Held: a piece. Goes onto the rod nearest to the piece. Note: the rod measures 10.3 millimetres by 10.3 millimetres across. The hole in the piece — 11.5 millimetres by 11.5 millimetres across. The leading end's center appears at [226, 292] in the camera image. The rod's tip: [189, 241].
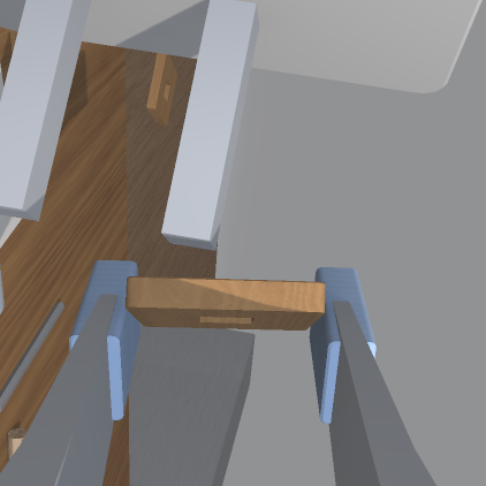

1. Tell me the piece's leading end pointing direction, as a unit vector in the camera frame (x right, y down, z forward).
[0.02, -0.99, 0.17]
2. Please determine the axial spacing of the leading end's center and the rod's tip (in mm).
9.2
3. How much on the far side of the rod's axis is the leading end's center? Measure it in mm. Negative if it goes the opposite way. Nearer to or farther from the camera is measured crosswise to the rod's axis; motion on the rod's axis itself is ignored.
0.7
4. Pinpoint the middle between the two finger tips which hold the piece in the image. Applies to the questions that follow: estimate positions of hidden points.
[226, 302]
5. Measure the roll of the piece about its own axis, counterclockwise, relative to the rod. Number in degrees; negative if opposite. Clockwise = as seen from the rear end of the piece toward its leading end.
-6
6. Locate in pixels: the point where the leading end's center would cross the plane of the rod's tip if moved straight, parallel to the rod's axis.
[234, 251]
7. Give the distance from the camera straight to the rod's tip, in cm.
16.8 cm
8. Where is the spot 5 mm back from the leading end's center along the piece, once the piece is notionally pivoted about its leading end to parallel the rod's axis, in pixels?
[222, 315]
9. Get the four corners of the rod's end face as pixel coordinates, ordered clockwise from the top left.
[161, 232], [209, 240], [215, 250], [170, 243]
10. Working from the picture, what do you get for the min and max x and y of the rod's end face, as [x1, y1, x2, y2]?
[161, 232, 215, 250]
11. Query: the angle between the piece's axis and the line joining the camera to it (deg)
82
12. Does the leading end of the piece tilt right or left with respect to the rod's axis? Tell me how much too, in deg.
9° left
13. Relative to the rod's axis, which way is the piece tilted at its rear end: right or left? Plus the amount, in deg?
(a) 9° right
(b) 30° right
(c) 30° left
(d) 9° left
a
